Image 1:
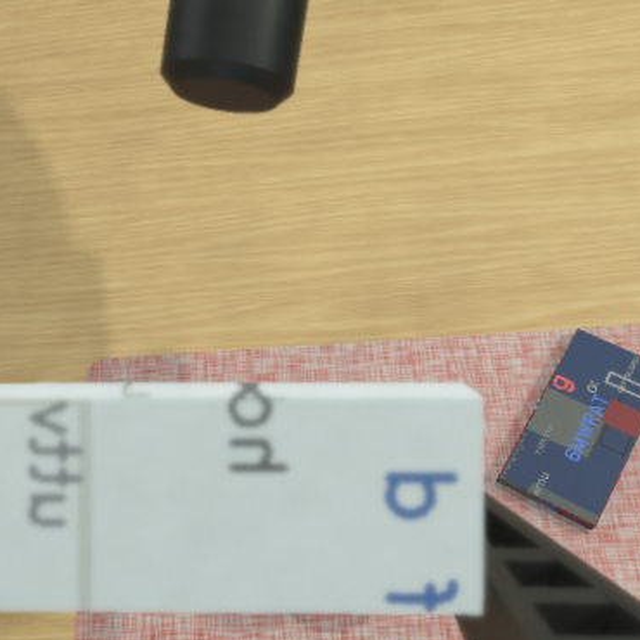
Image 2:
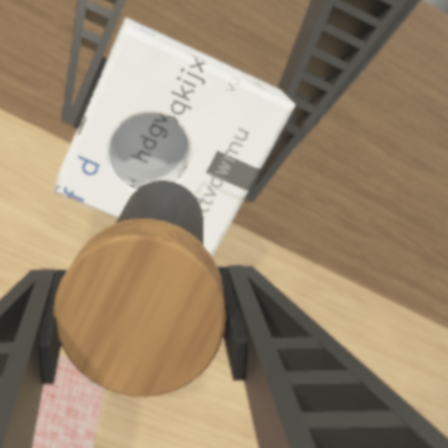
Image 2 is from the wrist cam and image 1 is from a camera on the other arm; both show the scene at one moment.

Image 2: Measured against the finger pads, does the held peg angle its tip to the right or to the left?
right
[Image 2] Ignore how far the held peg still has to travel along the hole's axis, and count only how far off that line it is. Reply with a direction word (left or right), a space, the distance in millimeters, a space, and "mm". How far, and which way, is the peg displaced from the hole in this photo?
right 2.1 mm
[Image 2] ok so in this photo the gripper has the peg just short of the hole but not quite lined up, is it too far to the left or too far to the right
too far to the right
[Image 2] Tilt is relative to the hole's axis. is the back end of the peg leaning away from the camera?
no
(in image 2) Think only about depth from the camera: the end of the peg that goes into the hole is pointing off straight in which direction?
Away from the camera
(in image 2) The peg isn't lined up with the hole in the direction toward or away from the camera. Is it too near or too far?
Too far
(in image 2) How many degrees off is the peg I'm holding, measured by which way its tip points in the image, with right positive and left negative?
4.5°
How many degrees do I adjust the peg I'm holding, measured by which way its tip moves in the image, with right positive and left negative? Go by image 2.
-4.5°
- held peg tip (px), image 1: (224, 97)
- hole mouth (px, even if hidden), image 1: (251, 390)
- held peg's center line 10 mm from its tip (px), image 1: (235, 24)
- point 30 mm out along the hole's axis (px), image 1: (251, 176)
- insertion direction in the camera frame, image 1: [0.00, 1.00, 0.01]
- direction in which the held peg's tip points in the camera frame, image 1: [-0.15, 0.98, 0.12]
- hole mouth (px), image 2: (149, 153)
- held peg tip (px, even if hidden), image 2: (163, 218)
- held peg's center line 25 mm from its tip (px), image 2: (156, 245)
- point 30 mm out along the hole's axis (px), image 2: (152, 187)
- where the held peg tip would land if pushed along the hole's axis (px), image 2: (157, 165)
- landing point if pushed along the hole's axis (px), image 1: (224, 390)
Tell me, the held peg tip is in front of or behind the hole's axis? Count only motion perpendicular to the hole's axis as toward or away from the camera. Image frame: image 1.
behind
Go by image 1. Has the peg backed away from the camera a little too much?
Yes
